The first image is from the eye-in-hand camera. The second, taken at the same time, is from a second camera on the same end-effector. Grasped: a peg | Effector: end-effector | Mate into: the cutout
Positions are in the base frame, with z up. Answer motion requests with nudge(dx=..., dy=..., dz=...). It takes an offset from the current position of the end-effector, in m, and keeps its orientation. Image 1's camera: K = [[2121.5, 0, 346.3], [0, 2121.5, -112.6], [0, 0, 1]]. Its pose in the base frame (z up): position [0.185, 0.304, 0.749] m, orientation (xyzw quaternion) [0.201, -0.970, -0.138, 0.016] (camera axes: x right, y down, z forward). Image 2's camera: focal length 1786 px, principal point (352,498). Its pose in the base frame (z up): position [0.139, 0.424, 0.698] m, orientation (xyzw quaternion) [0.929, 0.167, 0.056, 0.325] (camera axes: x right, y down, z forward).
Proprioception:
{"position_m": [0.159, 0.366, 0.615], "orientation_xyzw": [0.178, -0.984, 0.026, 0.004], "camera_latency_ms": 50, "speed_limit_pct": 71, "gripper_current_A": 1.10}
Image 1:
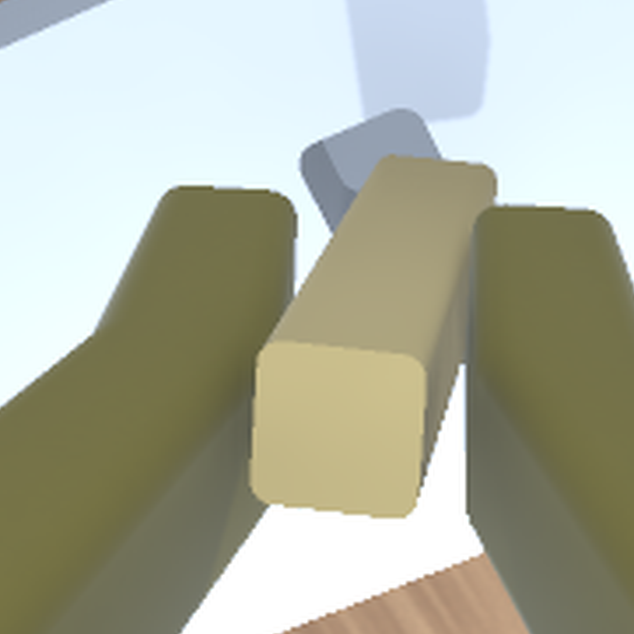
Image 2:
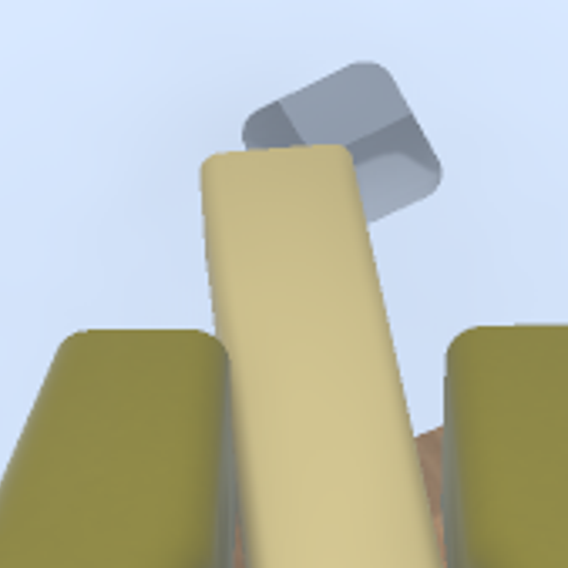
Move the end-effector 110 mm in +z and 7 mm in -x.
nudge(dx=-0.007, dy=0.000, dz=0.110)
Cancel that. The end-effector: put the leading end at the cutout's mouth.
nudge(dx=0.004, dy=0.002, dz=-0.007)
